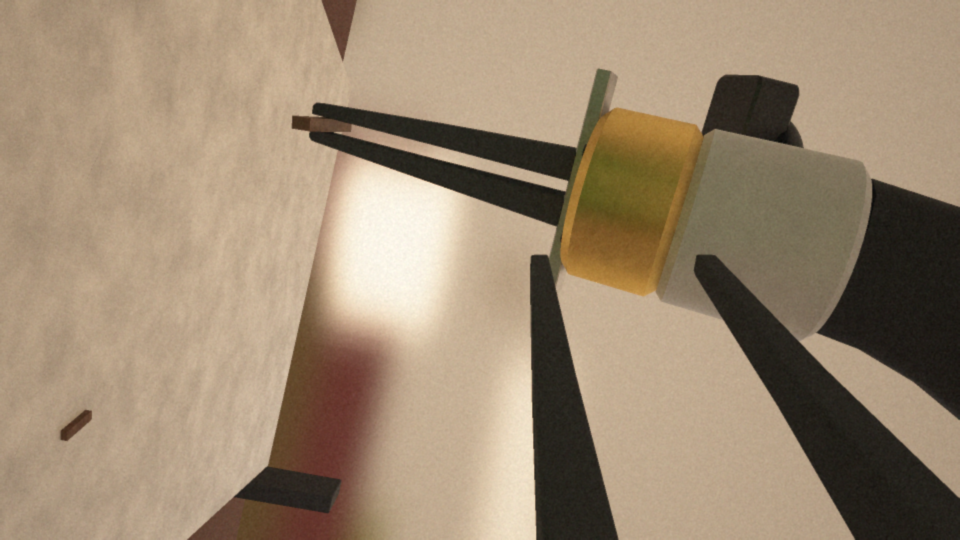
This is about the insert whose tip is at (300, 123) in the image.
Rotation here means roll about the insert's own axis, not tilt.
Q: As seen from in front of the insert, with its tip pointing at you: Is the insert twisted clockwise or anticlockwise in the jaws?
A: Anticlockwise

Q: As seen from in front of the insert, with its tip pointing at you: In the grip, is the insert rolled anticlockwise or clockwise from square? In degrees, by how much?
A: Anticlockwise, 5 degrees
